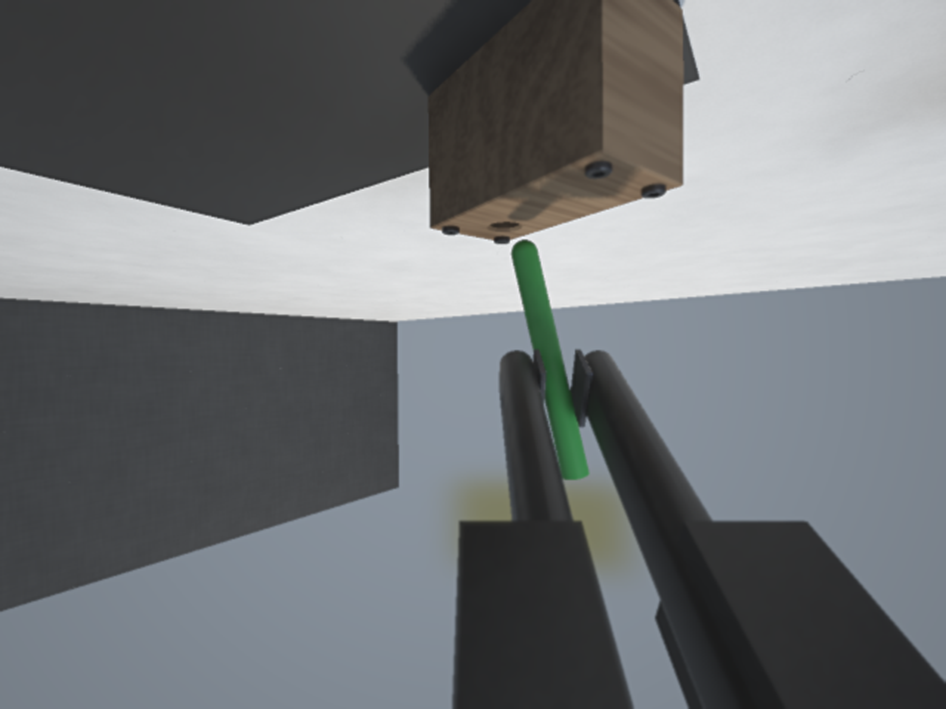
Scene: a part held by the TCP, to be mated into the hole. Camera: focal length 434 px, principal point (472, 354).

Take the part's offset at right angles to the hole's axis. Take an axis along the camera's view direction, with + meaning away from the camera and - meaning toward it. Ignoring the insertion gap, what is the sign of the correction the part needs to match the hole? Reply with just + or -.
+
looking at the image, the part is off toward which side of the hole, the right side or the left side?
the right side
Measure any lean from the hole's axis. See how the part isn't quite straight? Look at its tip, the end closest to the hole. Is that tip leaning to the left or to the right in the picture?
Left
